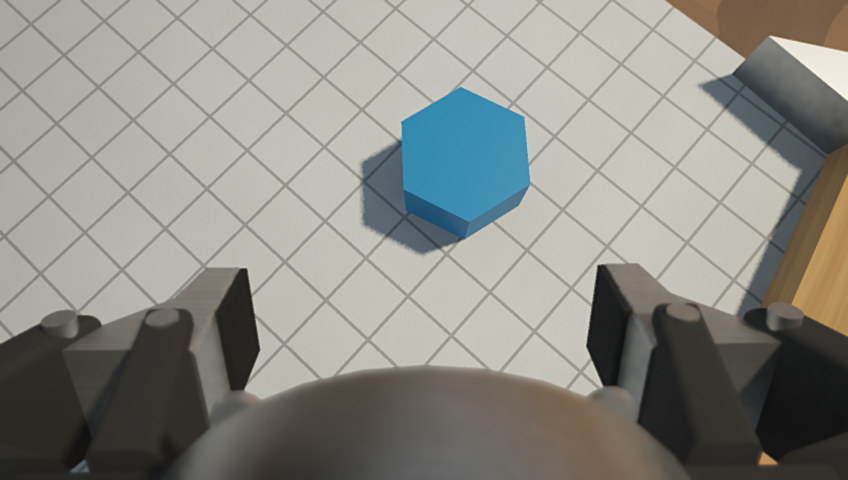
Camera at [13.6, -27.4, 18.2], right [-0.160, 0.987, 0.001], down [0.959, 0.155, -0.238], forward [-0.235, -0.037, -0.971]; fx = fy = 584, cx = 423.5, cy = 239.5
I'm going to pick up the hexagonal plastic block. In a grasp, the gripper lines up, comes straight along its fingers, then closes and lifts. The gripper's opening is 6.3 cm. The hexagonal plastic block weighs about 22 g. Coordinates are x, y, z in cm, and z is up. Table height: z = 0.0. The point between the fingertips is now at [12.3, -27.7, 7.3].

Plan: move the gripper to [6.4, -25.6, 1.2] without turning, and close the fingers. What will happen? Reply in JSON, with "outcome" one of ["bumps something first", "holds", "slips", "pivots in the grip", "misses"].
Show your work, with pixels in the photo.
Open fingertips: [417, 158] and [621, 156]
Their height above the table: 1.2 cm
Way in: a finger hits the hexagonal plastic block at [417, 195].
Answer: {"outcome": "bumps something first"}
